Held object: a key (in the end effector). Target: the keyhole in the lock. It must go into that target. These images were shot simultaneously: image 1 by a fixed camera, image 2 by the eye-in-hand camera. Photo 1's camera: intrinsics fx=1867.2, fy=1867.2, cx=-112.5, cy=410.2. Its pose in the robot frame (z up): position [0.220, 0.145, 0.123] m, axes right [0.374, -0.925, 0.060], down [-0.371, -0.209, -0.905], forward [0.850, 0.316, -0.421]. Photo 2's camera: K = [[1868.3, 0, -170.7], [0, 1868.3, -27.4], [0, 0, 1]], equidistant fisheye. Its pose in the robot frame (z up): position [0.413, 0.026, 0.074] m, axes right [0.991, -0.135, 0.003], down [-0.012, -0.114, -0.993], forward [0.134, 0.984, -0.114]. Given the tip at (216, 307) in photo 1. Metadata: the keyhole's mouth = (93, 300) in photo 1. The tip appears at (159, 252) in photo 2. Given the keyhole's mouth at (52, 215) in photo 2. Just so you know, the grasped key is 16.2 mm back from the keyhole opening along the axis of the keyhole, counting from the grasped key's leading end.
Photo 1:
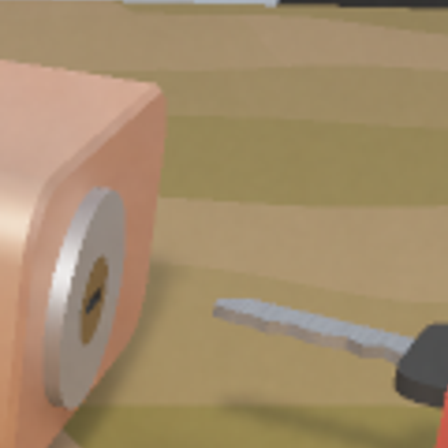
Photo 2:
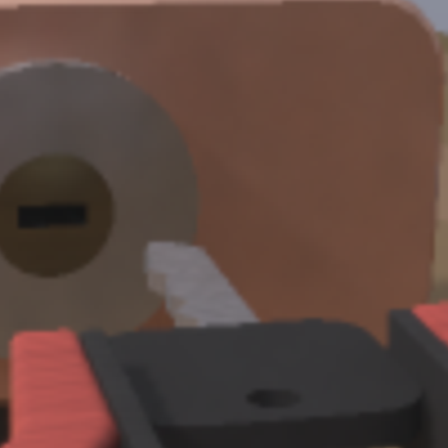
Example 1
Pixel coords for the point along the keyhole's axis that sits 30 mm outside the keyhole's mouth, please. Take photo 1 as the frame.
(305, 342)
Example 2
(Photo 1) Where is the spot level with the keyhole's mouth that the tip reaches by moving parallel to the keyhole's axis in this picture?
(105, 285)
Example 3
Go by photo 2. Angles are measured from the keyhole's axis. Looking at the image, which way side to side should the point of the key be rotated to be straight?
Left
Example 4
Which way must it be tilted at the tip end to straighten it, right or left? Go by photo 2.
left
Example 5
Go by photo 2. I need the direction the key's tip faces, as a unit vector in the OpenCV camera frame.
[-0.01, -0.12, 0.99]
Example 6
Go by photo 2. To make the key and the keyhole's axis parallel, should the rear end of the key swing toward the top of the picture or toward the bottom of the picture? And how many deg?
0 deg
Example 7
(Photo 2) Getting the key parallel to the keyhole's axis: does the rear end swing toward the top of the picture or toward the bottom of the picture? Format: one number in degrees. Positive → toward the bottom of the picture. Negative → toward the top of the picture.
0
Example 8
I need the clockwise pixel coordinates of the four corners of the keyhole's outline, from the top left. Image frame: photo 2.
(17, 205), (88, 203), (87, 225), (16, 228)
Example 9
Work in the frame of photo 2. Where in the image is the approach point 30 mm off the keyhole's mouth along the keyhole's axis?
(139, 298)
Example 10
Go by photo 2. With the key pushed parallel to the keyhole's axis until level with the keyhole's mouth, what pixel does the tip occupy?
(111, 211)
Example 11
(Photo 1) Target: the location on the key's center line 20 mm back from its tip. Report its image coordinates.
(354, 341)
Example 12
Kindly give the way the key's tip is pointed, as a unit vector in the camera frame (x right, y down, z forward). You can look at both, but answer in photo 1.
[-0.87, -0.26, 0.42]
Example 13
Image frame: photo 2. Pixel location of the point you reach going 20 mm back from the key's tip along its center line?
(202, 314)
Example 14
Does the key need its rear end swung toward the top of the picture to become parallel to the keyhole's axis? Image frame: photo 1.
yes
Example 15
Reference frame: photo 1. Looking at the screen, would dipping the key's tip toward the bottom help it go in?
Yes
